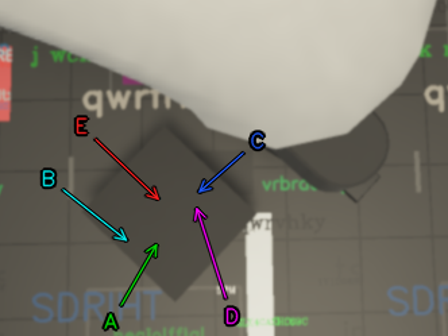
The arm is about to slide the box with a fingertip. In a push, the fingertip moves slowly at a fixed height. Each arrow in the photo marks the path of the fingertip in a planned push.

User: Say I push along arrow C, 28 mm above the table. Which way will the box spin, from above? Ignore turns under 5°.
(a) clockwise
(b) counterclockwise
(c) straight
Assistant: c
